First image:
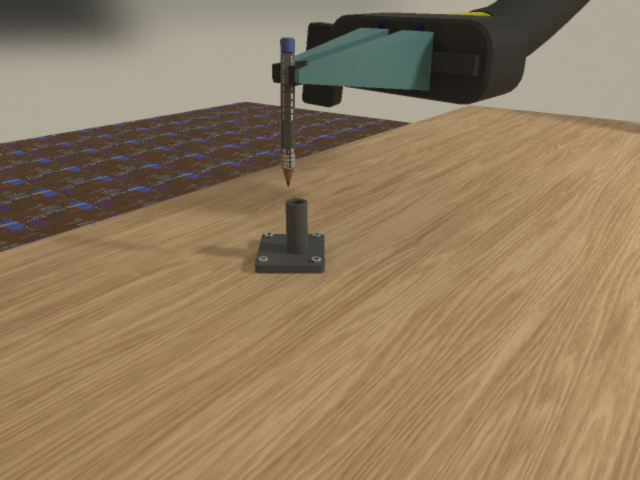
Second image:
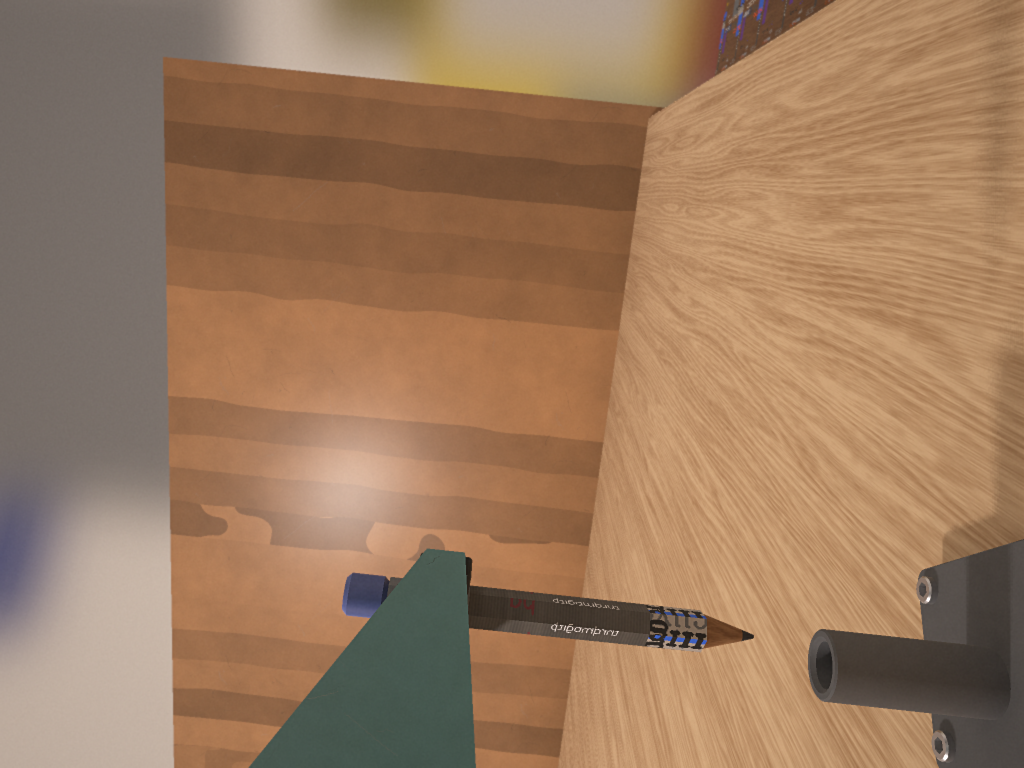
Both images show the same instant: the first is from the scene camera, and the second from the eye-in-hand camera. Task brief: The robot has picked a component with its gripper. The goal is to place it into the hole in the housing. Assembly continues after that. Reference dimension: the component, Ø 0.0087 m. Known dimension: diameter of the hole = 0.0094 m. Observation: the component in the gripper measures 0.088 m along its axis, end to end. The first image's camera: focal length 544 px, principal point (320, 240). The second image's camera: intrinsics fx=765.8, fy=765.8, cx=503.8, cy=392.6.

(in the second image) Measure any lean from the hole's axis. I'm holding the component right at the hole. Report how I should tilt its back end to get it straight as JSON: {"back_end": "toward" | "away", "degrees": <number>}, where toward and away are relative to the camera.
{"back_end": "away", "degrees": 5}
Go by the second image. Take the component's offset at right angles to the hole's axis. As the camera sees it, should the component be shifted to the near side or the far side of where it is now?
the near side
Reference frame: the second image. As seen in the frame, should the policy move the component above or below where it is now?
Below
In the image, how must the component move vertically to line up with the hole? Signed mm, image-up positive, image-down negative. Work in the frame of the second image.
-4 mm
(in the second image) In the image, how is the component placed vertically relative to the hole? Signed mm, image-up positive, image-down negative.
+4 mm
